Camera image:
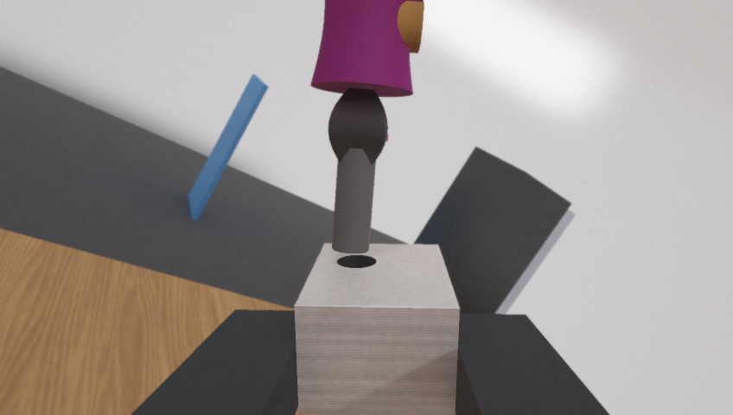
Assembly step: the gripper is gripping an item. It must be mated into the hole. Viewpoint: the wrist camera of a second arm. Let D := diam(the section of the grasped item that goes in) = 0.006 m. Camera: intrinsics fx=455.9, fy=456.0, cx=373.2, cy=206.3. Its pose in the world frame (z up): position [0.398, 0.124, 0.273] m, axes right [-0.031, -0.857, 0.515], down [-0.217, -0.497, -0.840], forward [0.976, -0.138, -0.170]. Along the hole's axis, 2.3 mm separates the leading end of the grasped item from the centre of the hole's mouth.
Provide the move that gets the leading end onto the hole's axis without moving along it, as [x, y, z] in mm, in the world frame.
[0.9, -0.9, 0.5]
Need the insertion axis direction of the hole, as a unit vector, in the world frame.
[0.00, -0.51, -0.86]
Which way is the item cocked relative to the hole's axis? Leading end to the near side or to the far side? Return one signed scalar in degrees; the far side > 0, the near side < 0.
-5
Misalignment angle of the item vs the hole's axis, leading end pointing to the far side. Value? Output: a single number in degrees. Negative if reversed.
-5
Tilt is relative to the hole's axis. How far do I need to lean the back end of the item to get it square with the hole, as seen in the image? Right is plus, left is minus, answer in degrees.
-5°
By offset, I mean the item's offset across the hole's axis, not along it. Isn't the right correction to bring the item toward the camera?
No
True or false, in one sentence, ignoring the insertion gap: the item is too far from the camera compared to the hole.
False, it is not too far from the camera.
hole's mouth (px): (356, 261)
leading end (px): (350, 249)
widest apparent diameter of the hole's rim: 38 px
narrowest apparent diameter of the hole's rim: 13 px
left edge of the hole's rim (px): (337, 261)
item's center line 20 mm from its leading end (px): (359, 123)
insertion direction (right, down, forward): [0.00, 0.98, 0.22]
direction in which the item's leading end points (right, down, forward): [-0.08, 0.99, 0.12]
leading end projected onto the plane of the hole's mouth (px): (350, 263)
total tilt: 7°
